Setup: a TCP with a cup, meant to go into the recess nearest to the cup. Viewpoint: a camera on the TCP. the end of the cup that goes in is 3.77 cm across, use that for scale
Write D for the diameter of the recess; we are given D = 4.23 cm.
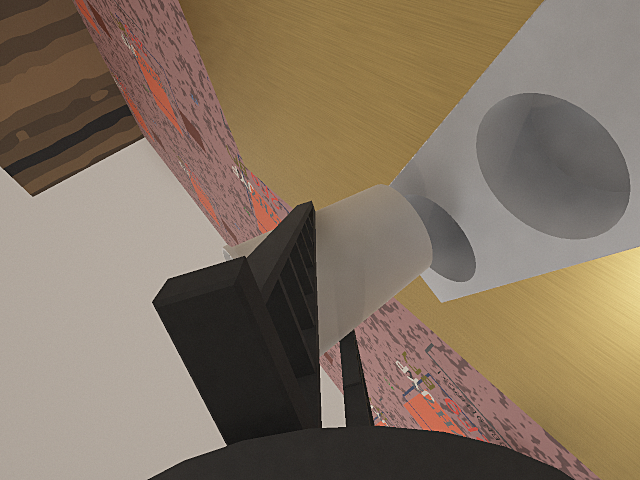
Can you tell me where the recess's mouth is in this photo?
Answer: (433, 239)
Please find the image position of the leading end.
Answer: (398, 228)
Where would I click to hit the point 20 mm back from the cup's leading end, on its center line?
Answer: (356, 253)
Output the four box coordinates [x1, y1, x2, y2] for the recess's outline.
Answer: [397, 194, 475, 282]
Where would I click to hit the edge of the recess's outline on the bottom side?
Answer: (466, 281)
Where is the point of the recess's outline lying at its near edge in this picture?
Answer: (457, 223)
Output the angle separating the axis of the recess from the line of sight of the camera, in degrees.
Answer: 62
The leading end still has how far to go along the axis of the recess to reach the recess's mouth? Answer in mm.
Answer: 12.4 mm
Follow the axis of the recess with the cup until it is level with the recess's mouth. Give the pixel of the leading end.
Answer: (421, 211)
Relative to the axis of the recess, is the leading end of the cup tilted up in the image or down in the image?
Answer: Down
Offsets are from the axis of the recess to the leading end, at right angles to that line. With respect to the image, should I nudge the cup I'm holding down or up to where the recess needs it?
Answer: down
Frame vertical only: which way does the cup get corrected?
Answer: Toward the bottom
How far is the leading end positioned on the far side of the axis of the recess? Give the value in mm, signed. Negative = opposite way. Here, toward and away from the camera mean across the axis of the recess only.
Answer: -6.5
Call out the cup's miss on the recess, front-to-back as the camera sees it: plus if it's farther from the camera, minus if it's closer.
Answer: -6.5 mm
